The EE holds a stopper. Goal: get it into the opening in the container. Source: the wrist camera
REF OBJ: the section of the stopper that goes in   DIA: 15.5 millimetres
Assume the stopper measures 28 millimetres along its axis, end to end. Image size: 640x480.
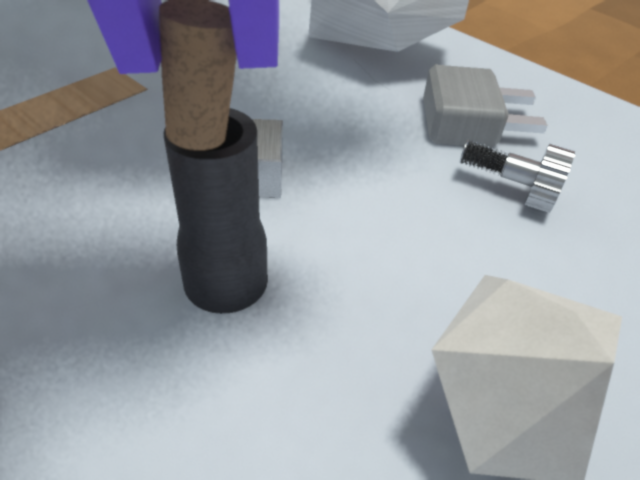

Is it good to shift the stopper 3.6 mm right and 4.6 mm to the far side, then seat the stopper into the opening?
Not yet. Swing the stopper's rear end 8° left and 4° to the near side, pivoting on its tip. Then make that move, and slide it straight in.

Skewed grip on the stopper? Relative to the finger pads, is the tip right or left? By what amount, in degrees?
left, 12°
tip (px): [195, 134]
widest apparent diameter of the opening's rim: 65 px
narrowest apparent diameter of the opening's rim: 37 px
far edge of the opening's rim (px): [208, 113]
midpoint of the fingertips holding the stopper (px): [202, 49]
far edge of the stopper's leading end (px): [194, 119]
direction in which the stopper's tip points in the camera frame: [-0.18, 0.75, 0.64]
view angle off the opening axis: 55°
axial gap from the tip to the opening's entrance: 2.7 mm
